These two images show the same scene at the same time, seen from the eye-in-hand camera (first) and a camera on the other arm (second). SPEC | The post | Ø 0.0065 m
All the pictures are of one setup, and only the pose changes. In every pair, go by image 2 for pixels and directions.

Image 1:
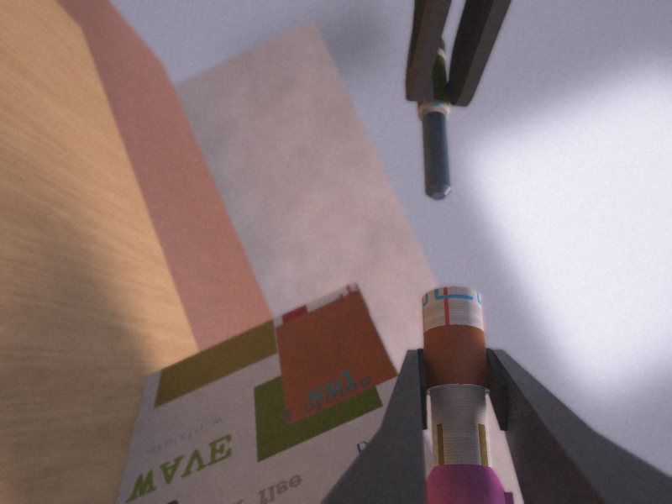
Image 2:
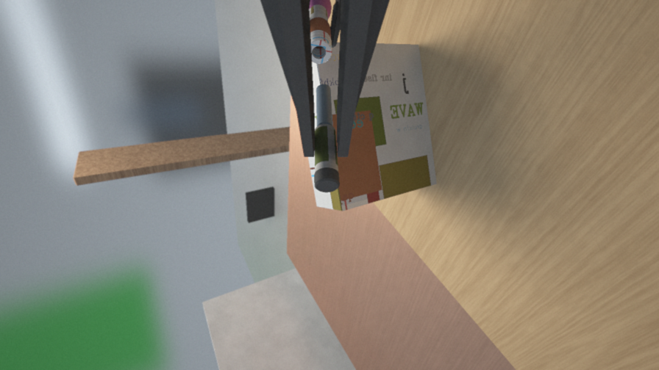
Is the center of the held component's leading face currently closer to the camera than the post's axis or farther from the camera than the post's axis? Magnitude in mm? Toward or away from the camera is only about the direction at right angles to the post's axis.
Farther, 0.1 mm
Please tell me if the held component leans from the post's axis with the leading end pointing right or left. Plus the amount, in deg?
0°
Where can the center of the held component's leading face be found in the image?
(319, 52)

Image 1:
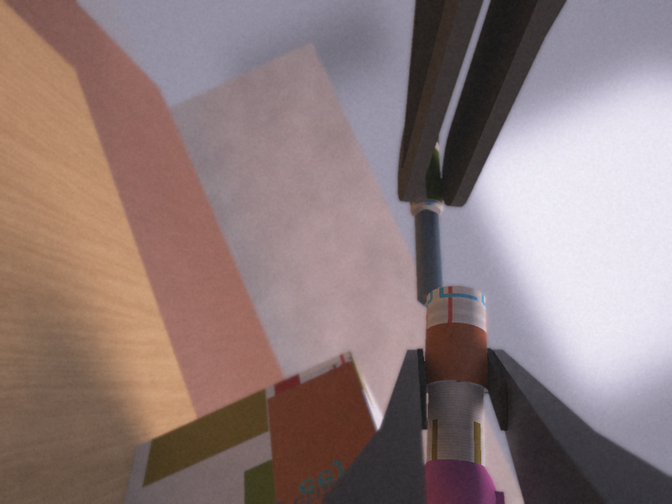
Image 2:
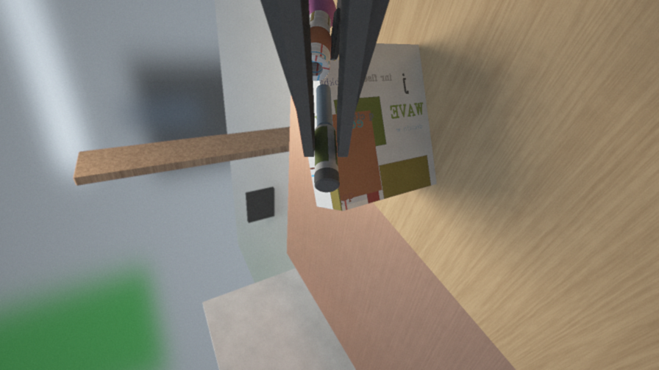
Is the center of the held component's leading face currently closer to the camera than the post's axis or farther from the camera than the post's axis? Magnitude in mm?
Closer, 8.4 mm
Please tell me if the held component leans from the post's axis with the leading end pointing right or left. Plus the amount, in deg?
Left, 4°
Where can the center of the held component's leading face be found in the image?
(314, 69)

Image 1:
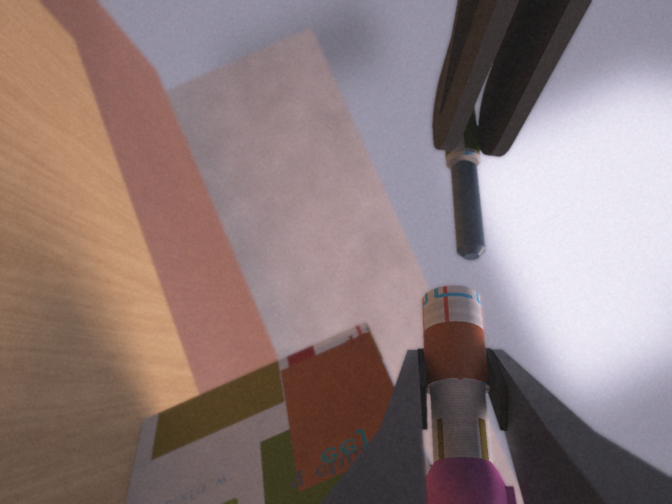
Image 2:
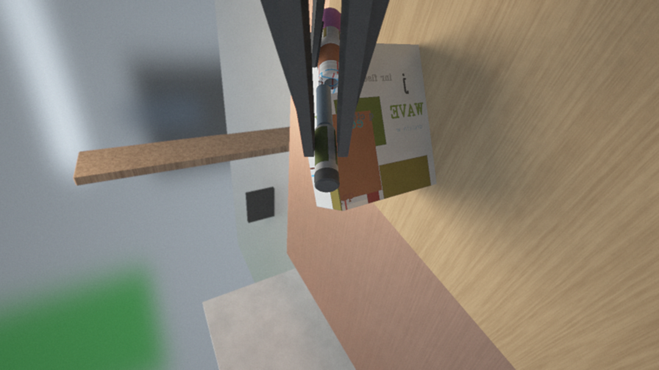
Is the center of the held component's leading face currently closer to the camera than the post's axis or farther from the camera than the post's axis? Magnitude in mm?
Farther, 4.9 mm
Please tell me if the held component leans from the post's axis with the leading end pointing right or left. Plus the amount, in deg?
Left, 1°
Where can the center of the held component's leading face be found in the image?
(331, 84)

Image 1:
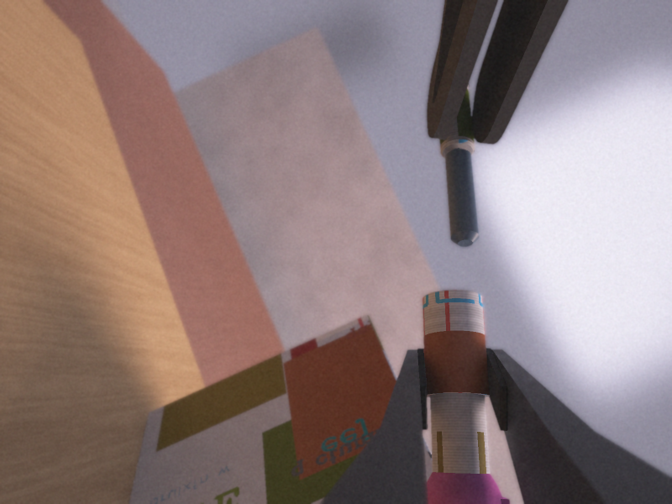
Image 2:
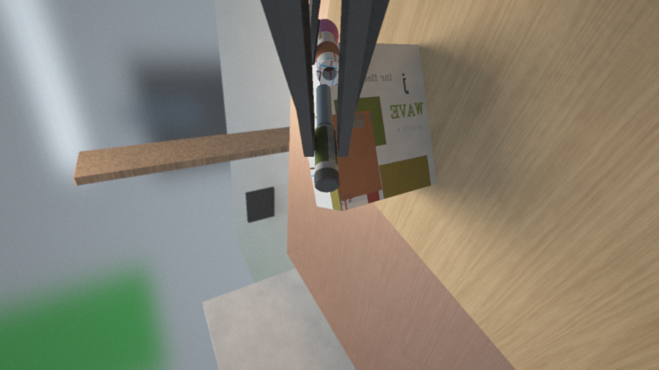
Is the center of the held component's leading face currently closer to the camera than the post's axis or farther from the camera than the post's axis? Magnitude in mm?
Farther, 2.1 mm
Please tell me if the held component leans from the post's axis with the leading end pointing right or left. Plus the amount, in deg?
Right, 2°
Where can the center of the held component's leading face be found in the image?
(329, 73)

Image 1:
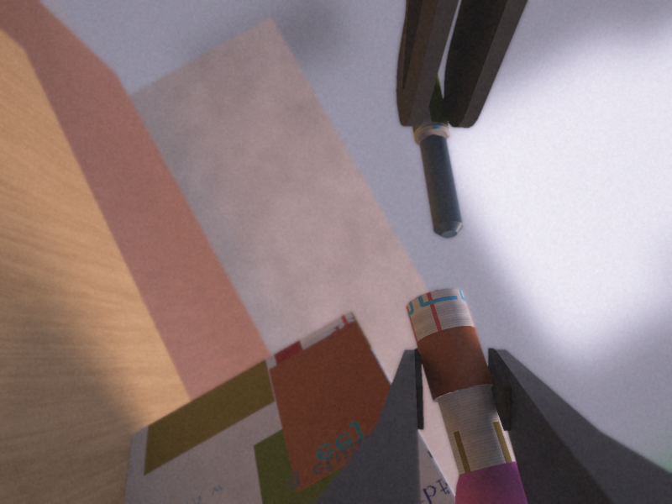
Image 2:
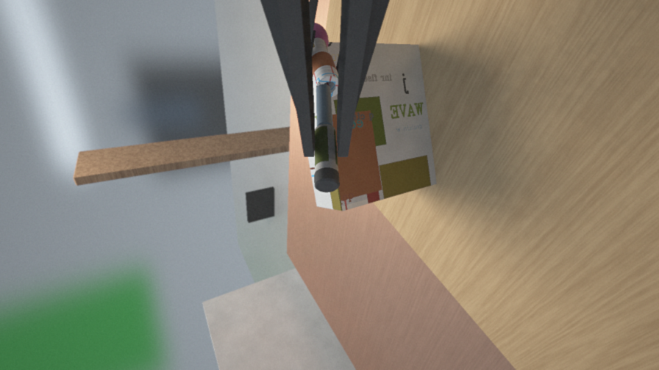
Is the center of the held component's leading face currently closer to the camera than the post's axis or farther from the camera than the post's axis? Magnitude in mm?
Farther, 9.1 mm
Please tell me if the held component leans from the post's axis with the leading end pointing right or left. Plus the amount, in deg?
Right, 9°
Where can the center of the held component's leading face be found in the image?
(328, 87)
